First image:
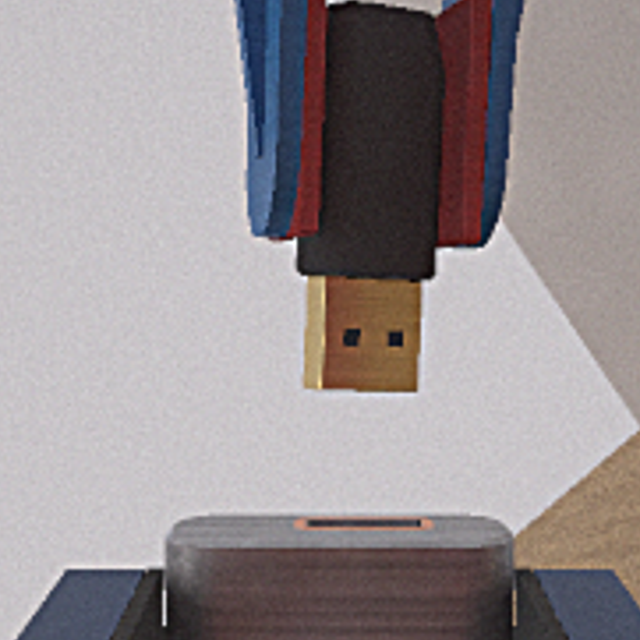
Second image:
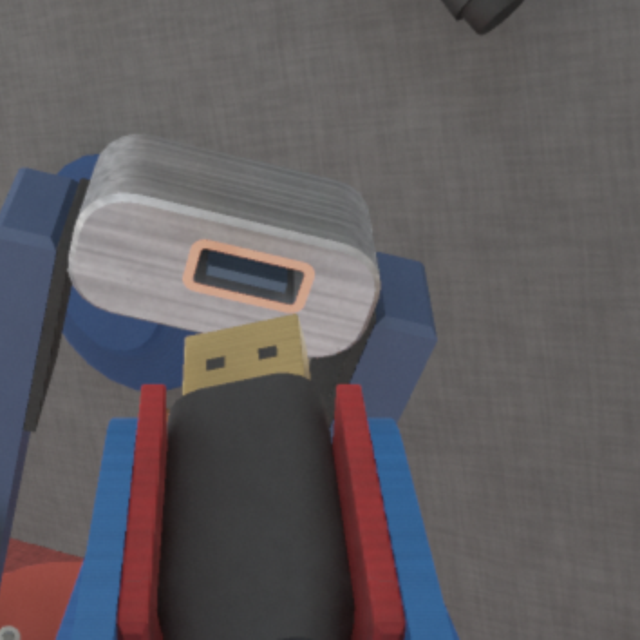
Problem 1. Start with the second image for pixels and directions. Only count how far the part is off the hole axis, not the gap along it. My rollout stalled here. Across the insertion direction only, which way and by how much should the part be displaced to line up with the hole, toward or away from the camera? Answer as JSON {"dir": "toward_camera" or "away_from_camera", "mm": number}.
{"dir": "away_from_camera", "mm": 2}
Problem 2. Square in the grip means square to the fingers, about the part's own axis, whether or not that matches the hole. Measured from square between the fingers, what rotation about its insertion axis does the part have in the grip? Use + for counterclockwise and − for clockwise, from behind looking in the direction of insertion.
15°
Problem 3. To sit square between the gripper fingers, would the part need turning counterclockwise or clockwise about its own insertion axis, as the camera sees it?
Clockwise
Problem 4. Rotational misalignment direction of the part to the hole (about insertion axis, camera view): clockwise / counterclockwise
counterclockwise
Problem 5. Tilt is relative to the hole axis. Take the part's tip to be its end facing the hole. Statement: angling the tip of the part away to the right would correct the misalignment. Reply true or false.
true
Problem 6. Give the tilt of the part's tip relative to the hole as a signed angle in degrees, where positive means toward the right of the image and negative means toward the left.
-3°
